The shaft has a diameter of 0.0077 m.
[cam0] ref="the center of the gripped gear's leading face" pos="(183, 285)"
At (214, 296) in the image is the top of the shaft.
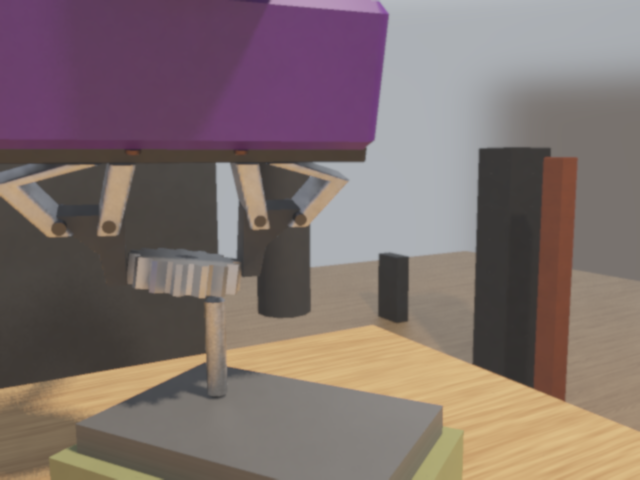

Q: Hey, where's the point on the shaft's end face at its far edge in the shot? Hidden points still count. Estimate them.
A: (214, 295)
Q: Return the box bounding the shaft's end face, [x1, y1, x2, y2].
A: [208, 295, 220, 297]
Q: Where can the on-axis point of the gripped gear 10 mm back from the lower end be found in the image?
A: (186, 258)
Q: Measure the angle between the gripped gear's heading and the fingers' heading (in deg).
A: 16°
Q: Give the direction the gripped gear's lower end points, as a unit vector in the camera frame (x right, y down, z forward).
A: [-0.12, 0.99, 0.09]
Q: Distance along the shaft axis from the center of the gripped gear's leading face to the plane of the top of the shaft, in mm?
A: 5 mm
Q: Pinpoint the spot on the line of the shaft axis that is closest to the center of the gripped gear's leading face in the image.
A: (214, 283)
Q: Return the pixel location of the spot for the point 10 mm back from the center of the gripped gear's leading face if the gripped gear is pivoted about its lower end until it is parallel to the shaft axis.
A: (182, 258)
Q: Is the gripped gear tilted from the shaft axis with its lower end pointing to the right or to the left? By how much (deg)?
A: left, 8°
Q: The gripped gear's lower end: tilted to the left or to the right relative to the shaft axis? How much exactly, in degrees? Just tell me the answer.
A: left, 8°
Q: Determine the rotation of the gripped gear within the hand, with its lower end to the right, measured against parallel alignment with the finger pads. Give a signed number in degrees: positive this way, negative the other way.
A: -8
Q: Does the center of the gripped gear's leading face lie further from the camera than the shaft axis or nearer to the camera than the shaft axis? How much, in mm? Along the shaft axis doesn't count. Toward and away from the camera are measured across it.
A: nearer, 2 mm
